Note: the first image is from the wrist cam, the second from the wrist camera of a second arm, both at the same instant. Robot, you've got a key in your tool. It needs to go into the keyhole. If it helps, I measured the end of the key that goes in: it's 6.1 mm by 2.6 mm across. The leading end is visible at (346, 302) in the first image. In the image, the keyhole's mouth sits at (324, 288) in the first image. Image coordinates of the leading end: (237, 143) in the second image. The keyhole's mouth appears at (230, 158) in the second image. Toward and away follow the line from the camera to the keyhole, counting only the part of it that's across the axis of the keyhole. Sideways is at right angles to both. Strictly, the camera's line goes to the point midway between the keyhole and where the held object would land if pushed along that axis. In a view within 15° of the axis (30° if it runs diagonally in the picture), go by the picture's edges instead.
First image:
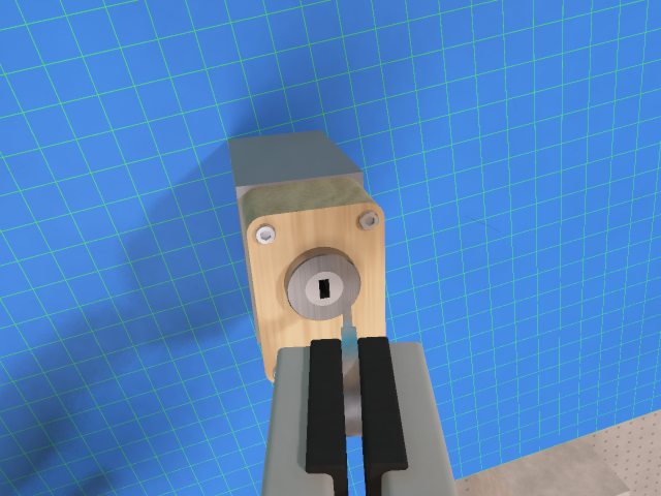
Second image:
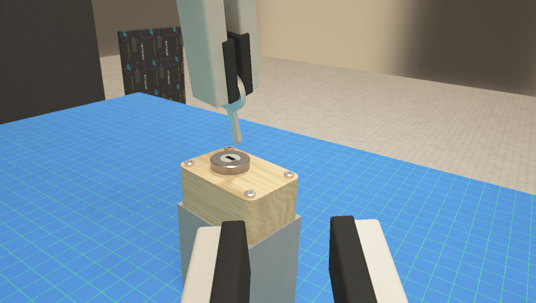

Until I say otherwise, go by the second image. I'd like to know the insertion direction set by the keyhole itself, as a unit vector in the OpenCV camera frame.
[-0.04, 0.92, 0.40]
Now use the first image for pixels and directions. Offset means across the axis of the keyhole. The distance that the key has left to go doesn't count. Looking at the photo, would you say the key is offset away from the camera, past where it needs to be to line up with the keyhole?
Yes
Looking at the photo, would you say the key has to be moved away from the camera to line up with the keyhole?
No
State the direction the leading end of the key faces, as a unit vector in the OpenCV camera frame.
[0.00, -0.43, 0.90]
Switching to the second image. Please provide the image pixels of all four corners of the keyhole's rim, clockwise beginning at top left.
(224, 157), (228, 155), (236, 159), (232, 160)
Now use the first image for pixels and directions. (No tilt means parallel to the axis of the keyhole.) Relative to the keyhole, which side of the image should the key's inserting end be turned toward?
Left
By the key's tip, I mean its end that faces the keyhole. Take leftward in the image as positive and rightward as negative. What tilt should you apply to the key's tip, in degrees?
11.7°
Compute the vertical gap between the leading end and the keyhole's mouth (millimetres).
8
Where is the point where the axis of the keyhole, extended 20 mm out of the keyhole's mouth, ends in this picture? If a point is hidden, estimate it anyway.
(339, 323)
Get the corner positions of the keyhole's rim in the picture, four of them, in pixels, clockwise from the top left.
(318, 280), (328, 278), (330, 297), (320, 298)
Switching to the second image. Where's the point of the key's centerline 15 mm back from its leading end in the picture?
(233, 121)
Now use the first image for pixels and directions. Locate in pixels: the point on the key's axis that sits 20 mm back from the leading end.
(348, 342)
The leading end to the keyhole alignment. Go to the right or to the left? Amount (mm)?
4 mm left
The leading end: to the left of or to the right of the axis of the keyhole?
right
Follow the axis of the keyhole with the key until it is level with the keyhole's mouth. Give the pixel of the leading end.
(339, 289)
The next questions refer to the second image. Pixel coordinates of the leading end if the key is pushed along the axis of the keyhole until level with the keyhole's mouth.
(237, 156)
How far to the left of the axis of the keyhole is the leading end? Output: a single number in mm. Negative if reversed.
-4
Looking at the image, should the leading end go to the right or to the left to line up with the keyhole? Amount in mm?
4 mm left
